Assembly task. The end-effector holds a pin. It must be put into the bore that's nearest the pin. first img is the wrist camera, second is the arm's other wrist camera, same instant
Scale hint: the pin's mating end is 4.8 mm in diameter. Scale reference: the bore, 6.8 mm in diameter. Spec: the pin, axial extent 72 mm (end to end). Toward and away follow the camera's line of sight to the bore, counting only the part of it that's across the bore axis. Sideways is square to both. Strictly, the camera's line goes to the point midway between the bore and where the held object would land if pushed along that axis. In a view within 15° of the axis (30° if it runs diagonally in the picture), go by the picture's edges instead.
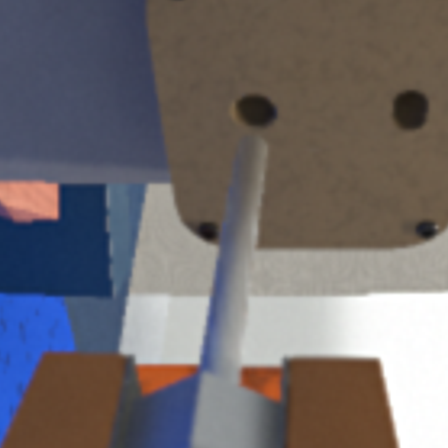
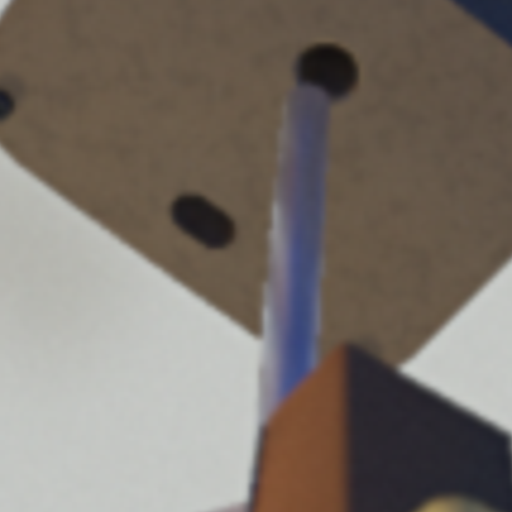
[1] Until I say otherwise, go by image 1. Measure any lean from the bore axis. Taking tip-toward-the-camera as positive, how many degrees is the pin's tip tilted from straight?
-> -11 degrees
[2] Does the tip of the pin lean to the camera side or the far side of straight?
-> It leans to the far side, by 11°.
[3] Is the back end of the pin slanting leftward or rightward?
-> It slants leftward.
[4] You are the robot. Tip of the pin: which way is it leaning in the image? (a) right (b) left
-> a
